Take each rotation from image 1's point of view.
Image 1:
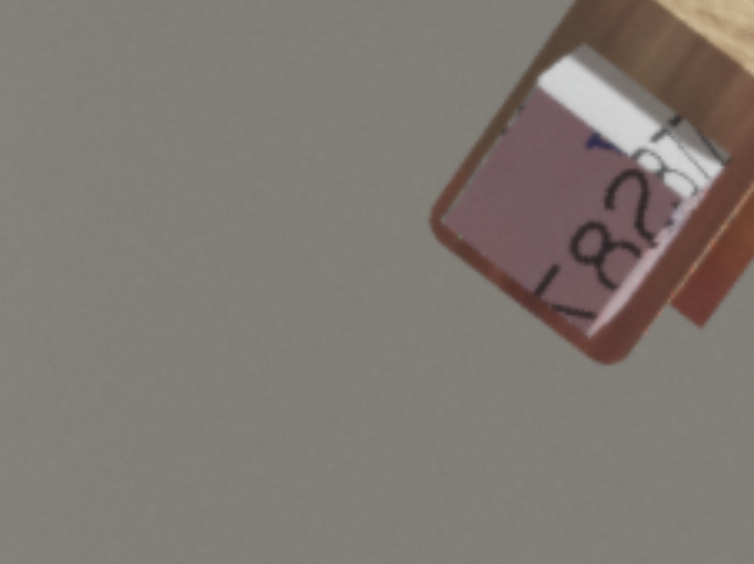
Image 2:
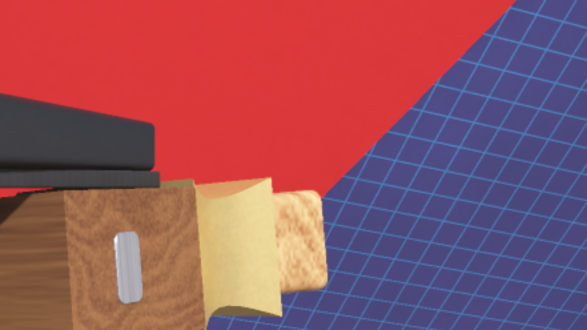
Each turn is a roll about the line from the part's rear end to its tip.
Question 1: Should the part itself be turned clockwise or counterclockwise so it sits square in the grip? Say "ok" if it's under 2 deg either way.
Counterclockwise
